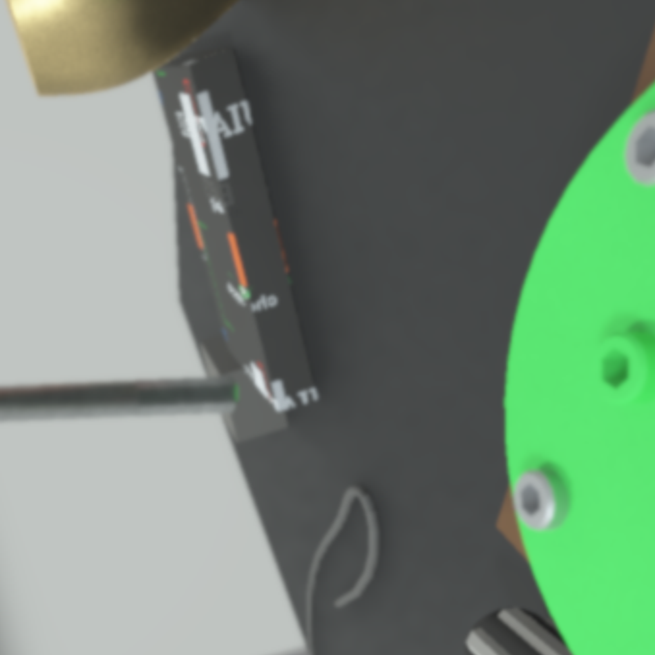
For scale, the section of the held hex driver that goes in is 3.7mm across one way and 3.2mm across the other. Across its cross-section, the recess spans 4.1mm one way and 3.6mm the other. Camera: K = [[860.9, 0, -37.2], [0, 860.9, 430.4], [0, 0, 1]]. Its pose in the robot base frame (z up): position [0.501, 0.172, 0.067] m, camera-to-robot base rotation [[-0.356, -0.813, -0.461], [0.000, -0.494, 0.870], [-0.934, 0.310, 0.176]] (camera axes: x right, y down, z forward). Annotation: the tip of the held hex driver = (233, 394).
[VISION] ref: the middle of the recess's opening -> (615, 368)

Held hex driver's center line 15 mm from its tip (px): (85, 400)
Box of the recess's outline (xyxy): [601, 348, 629, 388]
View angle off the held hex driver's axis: 74 degrees
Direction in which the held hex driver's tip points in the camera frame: [1.00, -0.04, -0.02]
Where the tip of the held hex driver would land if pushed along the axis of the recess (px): (587, 380)
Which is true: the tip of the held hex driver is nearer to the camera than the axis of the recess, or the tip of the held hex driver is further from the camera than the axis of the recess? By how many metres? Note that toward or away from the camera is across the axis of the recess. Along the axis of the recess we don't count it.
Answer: 0.0038 m further
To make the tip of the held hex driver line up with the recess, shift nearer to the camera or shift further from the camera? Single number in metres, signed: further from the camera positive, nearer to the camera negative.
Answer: -0.0038
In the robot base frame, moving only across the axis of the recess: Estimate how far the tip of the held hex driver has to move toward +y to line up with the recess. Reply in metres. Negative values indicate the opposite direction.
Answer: -0.0029
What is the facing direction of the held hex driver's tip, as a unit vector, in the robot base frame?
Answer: [-0.31, 0.00, -0.95]
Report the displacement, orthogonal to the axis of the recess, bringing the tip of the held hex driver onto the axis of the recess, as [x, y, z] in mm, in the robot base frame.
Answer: [2.5, -2.9, -0.8]
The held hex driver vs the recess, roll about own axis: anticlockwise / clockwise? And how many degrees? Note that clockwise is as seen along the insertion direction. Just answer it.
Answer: 0 degrees
